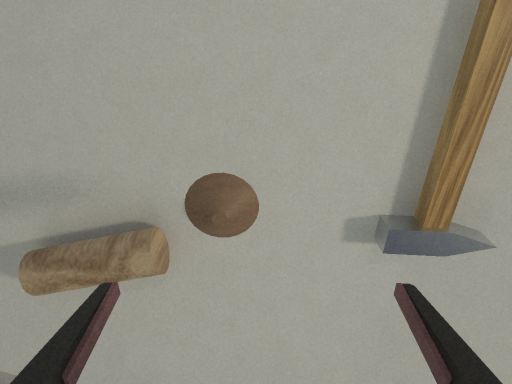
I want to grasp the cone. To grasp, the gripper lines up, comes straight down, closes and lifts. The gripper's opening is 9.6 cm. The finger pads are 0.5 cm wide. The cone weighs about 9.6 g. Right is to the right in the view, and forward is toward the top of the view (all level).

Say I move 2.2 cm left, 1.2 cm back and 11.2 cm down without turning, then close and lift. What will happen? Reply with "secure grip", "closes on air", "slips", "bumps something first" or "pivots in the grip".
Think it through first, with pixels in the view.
Open fingertips: [149, 181] and [296, 182]
Their height above the table: 1.3 cm
Way in: clear.
Between the pads: nothing. They close 1.0 cm short of it.
Answer: closes on air

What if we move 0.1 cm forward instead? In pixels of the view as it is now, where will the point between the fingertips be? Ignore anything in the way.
[256, 286]

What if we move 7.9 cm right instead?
[483, 288]

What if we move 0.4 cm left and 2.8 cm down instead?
[248, 241]

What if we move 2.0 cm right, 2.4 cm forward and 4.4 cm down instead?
[304, 174]

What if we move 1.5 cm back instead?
[256, 319]

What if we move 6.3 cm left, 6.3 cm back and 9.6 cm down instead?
[164, 259]

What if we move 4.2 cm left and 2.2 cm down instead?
[154, 250]
